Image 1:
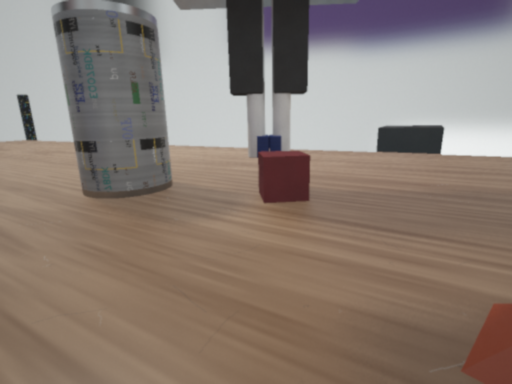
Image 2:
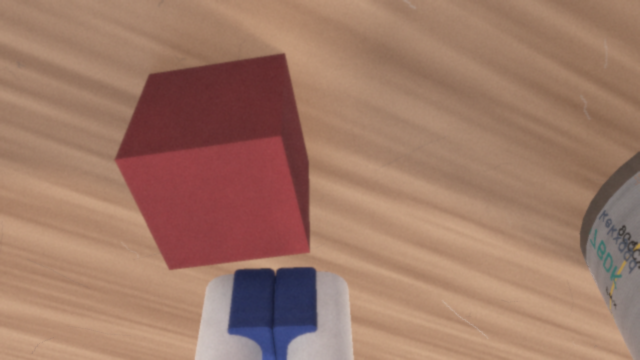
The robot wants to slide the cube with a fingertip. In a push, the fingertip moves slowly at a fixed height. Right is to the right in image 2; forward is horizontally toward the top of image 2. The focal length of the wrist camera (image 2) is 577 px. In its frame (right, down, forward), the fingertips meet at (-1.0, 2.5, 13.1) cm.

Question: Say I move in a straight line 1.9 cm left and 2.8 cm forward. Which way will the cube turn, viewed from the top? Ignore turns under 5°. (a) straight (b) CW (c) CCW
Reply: b

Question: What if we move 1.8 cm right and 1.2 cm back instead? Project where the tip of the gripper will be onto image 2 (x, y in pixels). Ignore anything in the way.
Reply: (355, 321)

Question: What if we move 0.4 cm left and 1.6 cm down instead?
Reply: (265, 239)

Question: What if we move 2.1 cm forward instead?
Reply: (274, 223)

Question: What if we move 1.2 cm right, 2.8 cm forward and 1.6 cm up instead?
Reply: (337, 259)
